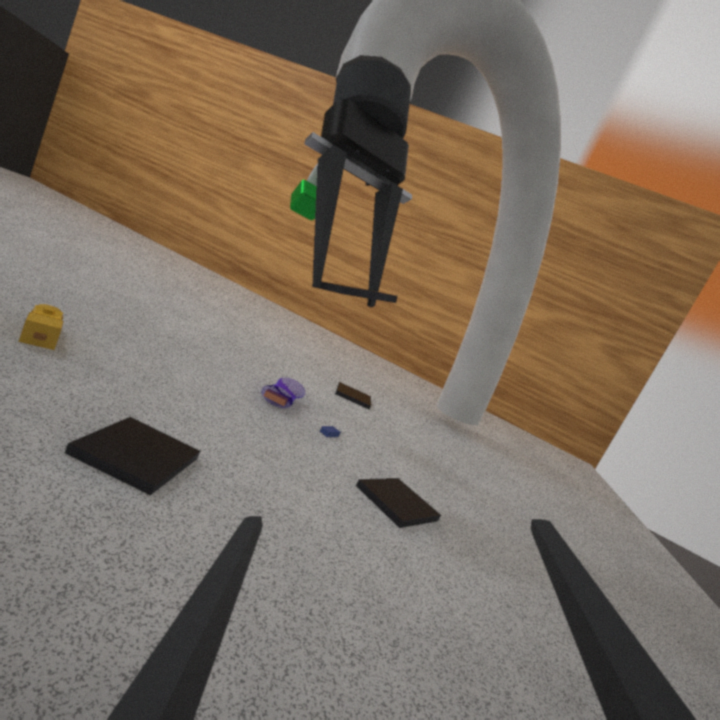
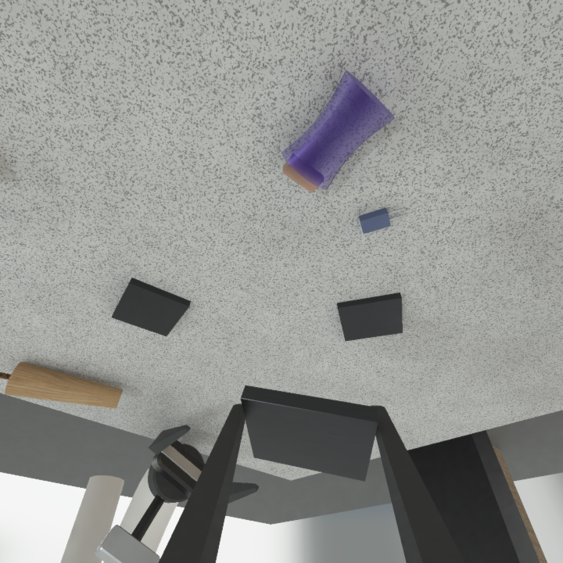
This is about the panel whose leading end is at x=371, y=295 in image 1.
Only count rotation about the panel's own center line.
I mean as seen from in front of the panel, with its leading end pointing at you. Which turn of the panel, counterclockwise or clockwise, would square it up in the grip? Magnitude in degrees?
Clockwise, 10°
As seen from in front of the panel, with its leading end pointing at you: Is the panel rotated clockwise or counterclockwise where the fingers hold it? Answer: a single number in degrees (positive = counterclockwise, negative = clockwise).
10
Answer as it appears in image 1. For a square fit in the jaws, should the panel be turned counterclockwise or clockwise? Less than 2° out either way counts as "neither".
Clockwise
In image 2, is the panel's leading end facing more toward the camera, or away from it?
Away
